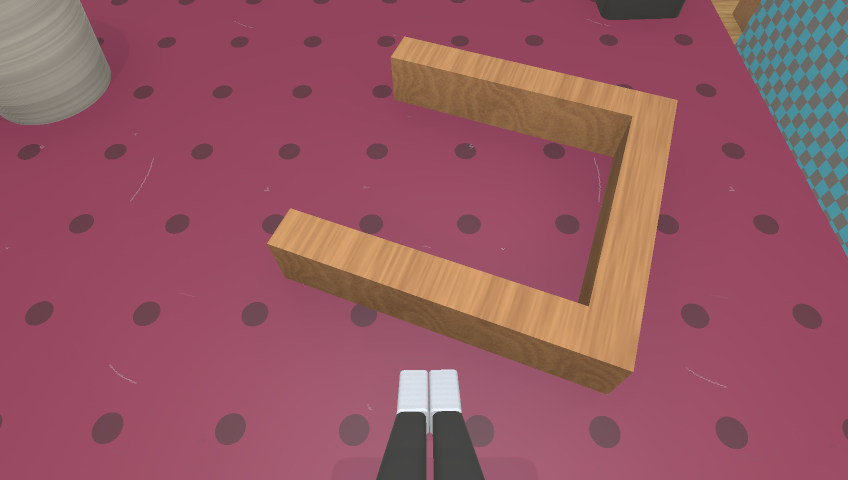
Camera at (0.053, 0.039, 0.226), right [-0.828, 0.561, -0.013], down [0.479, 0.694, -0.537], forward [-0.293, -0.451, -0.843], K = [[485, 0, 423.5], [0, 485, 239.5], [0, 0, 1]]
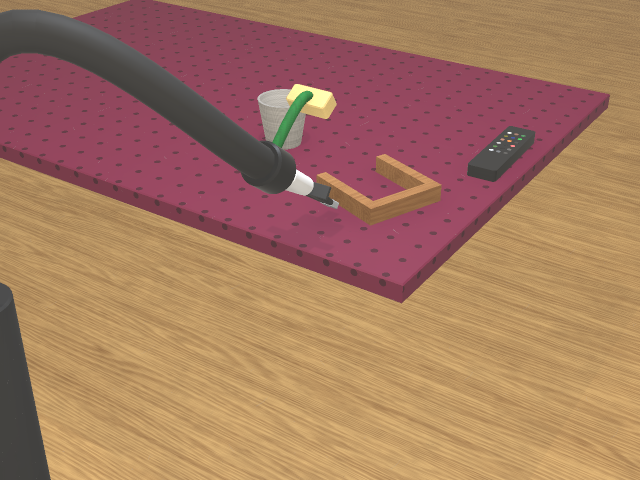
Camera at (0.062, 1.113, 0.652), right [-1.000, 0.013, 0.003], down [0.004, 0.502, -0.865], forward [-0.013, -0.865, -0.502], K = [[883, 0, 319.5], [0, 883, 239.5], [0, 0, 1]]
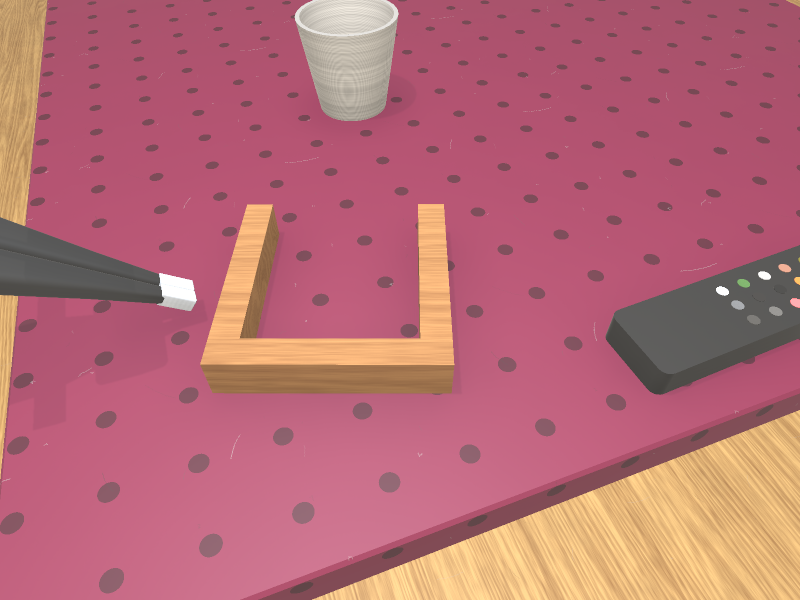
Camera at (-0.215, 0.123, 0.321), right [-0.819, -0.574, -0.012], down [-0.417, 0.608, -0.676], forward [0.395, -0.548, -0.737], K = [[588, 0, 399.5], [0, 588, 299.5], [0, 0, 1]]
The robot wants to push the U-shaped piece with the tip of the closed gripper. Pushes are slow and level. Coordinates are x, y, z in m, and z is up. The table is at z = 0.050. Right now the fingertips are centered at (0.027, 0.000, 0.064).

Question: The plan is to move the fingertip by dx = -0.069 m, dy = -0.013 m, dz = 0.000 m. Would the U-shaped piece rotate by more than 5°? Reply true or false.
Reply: true

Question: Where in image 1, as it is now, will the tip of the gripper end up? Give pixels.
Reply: (556, 253)
